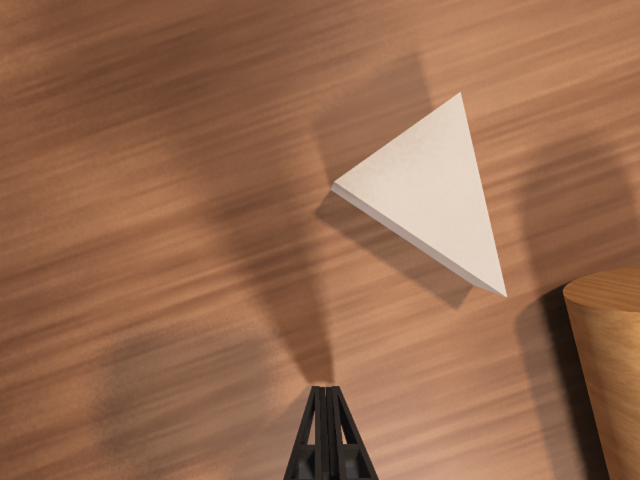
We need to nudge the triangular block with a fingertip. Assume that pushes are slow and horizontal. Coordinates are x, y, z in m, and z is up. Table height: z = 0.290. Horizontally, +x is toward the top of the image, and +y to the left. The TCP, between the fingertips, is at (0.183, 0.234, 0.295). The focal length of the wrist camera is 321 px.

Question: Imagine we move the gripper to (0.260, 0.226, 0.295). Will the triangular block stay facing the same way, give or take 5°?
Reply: No
